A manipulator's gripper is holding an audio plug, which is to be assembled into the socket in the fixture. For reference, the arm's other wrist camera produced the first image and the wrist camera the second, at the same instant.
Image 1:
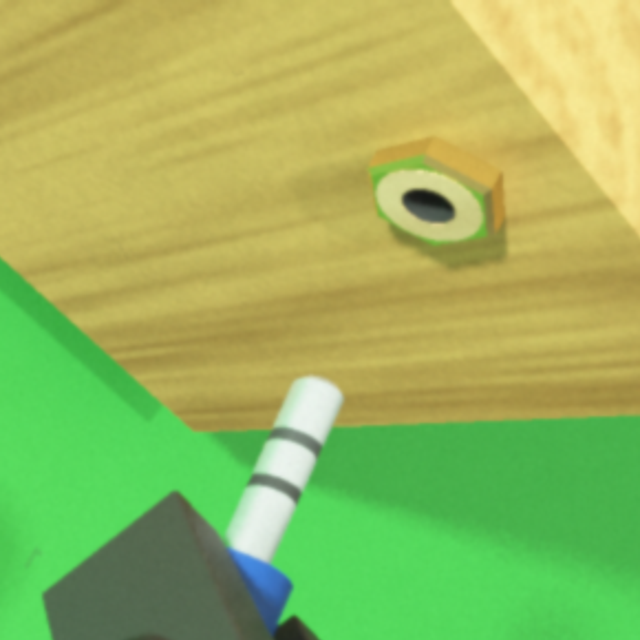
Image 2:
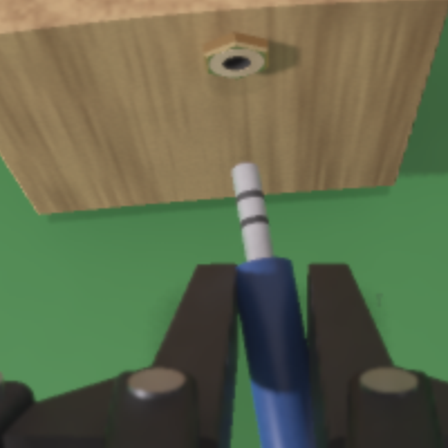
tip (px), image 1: (320, 385)
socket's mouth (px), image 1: (428, 205)
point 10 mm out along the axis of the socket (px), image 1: (362, 326)
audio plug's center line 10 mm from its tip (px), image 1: (262, 515)
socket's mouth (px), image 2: (236, 63)
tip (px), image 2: (244, 166)
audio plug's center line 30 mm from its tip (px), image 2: (284, 395)
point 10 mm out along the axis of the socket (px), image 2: (241, 129)
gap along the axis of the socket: 15 mm
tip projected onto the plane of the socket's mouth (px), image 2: (236, 66)
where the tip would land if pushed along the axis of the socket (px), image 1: (418, 208)

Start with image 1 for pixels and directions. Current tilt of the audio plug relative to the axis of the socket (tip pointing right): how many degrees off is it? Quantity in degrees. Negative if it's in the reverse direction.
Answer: -5

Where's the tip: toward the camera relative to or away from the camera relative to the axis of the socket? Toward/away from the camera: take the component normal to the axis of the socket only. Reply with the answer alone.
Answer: away

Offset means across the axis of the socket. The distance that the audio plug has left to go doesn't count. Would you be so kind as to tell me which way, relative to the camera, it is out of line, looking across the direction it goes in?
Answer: Away from the camera

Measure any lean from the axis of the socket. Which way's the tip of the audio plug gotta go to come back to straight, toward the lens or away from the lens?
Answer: Away

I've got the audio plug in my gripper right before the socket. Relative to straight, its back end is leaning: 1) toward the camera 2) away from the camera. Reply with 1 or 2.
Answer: 2
